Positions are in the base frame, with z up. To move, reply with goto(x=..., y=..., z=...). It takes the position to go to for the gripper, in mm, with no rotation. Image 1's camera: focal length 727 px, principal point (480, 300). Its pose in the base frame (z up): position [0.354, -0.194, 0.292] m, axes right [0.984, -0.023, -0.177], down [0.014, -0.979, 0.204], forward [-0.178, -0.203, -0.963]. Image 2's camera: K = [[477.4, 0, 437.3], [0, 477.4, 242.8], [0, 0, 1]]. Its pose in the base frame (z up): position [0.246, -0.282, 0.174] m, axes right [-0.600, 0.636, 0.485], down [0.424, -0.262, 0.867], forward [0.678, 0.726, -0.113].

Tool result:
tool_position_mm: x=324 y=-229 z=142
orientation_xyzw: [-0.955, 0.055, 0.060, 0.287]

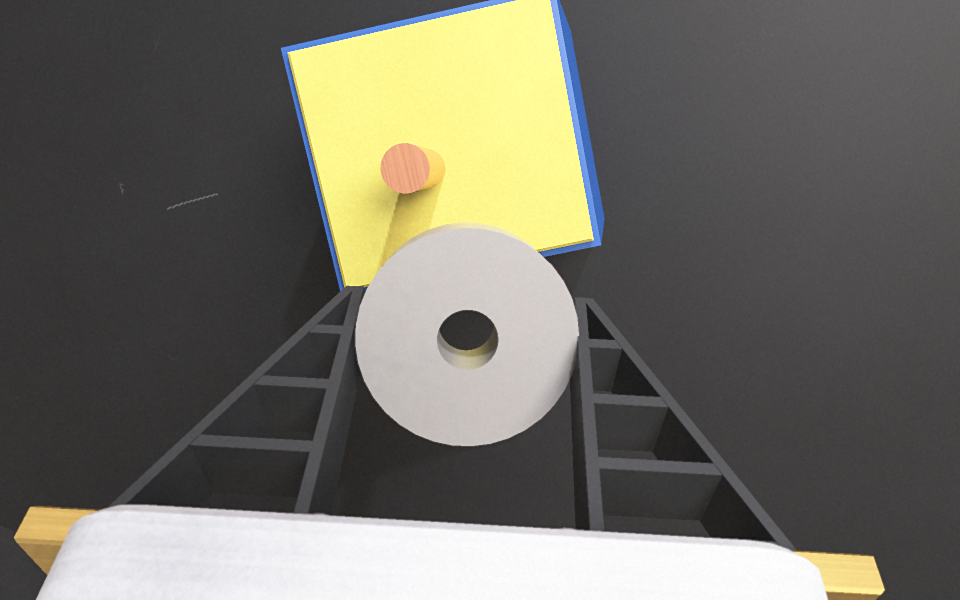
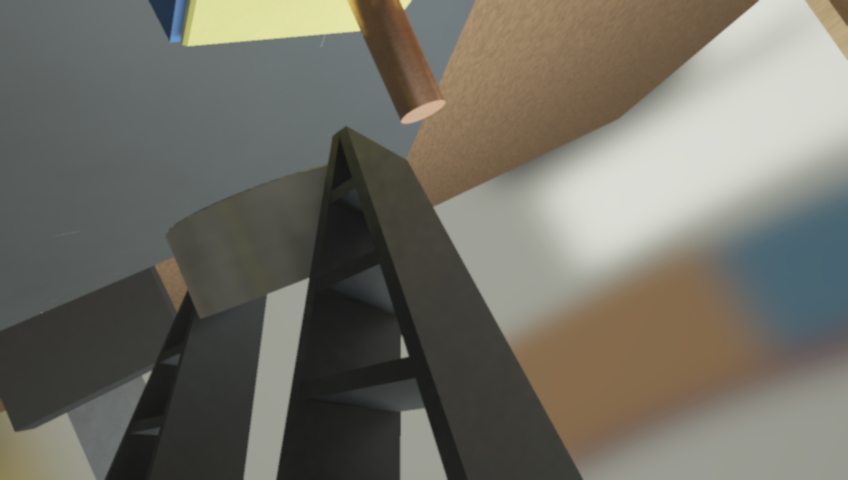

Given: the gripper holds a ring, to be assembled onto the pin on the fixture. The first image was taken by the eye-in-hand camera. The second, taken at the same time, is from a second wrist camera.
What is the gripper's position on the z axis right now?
142 mm
